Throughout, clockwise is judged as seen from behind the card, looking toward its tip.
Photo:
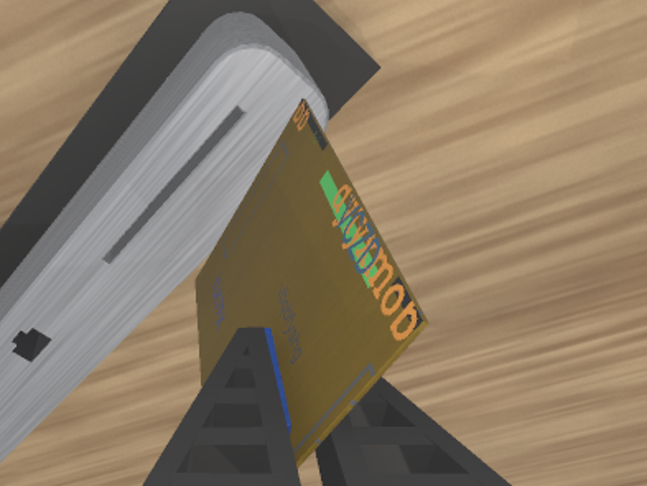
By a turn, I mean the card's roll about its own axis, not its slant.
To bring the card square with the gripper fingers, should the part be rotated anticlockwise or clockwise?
anticlockwise
